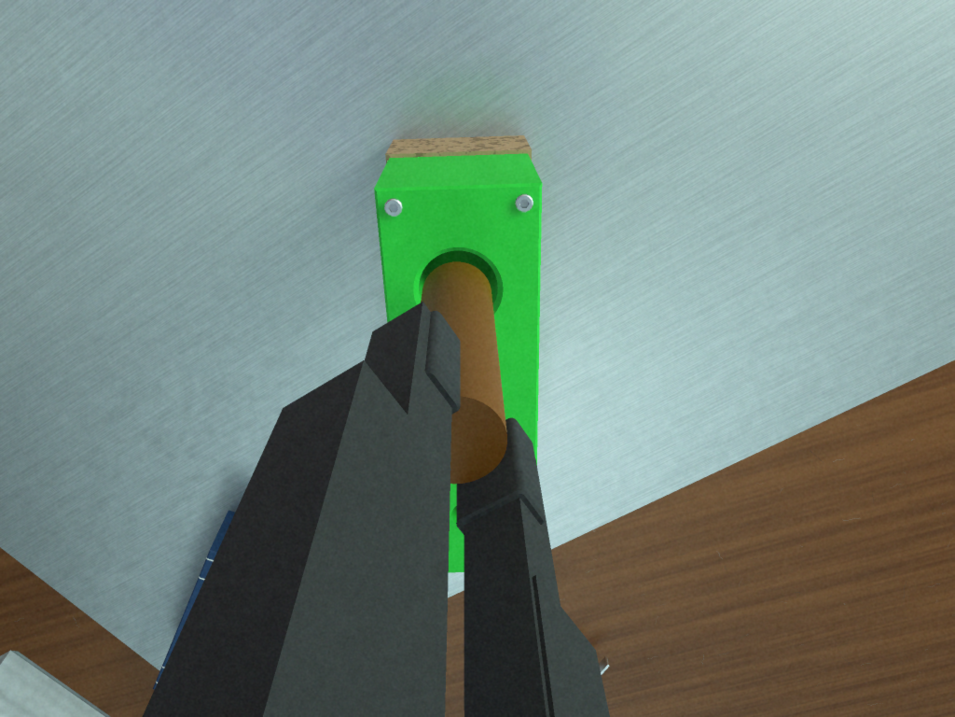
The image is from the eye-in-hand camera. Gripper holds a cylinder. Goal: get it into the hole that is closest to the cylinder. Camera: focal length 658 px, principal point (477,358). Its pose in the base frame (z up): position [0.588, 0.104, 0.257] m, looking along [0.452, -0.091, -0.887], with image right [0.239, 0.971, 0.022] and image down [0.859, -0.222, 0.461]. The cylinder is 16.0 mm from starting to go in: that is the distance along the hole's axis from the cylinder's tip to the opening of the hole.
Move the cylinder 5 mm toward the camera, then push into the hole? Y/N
No. That move goes the wrong way. Shift the cylinder 5 mm away from the camera. Then guide it straight in.

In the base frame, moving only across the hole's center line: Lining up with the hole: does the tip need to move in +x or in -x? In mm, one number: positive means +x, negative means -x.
5

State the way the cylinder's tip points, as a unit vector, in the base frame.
[0.00, 0.00, -1.00]

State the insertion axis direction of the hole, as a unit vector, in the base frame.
[0.00, 0.00, -1.00]

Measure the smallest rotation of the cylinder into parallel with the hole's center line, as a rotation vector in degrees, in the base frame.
[0, 0, 0]
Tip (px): (456,294)
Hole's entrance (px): (458,290)
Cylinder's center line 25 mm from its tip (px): (456,330)
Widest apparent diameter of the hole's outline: 79 px
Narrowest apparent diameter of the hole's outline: 74 px
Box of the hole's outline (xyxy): [418, 252, 497, 326]
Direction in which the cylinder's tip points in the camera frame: [-0.02, -0.46, 0.89]
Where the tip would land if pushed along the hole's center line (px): (457,276)
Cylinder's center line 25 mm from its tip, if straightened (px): (456,330)
